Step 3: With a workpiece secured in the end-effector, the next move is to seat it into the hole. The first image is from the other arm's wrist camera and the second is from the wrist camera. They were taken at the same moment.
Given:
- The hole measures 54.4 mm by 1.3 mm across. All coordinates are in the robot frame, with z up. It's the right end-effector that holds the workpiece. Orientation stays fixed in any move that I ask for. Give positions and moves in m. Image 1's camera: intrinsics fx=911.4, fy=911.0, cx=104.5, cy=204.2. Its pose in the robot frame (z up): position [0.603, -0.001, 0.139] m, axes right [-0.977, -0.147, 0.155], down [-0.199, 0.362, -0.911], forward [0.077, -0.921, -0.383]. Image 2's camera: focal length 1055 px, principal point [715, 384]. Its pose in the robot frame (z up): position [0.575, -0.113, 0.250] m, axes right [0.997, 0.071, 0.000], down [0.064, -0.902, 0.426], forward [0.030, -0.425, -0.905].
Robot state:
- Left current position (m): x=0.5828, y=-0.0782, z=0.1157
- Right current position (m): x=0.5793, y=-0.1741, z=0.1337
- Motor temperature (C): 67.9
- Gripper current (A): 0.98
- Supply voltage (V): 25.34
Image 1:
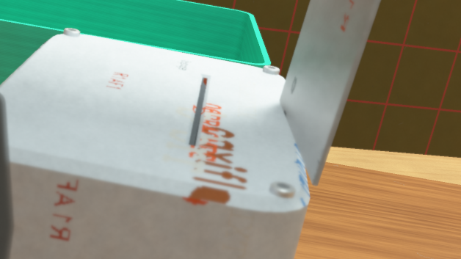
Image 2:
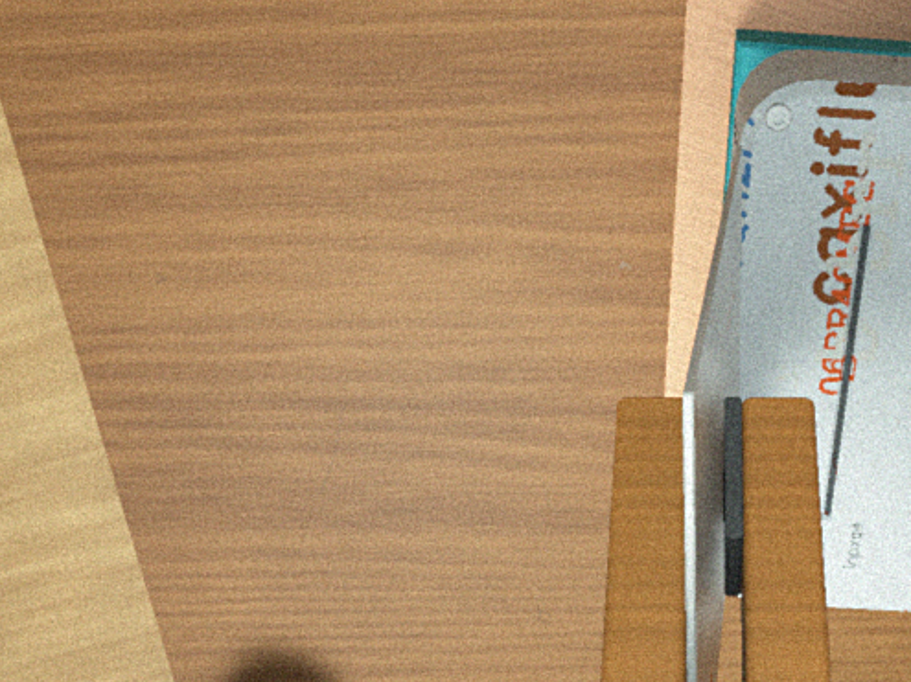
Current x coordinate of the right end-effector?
0.5793 m
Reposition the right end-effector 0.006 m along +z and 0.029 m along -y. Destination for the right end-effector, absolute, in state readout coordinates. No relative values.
x=0.5793, y=-0.2031, z=0.1397
